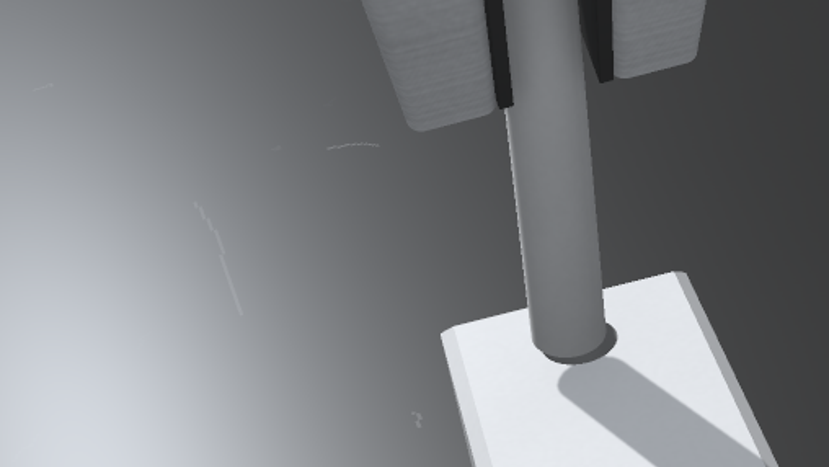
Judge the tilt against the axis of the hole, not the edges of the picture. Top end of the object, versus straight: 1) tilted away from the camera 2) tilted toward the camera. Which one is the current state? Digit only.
2
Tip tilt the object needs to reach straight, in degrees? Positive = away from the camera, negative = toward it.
-5°
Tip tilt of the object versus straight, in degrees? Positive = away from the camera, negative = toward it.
+5°
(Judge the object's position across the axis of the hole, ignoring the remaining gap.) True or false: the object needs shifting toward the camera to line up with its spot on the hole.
False
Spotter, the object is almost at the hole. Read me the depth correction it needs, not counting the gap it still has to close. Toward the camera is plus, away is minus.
-3.7 mm
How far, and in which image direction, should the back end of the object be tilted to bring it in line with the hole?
4° to the left
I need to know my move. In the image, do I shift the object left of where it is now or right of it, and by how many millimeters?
Right of it, 0.9 mm
